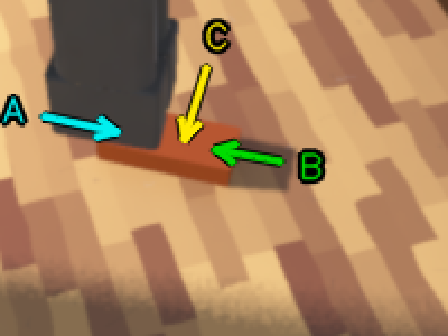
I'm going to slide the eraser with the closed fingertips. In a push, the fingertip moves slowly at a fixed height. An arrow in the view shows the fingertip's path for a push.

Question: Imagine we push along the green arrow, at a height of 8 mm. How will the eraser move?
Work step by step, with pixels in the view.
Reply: The push goes from (280, 161) to (216, 149).
In the view, it goes mostly left.
The center of mass is at (168, 143).
The push's line passes through the center of mass.
Pushing left, through the center of mass, slides it with almost no turn.
Answer: It slides along with almost no turn.
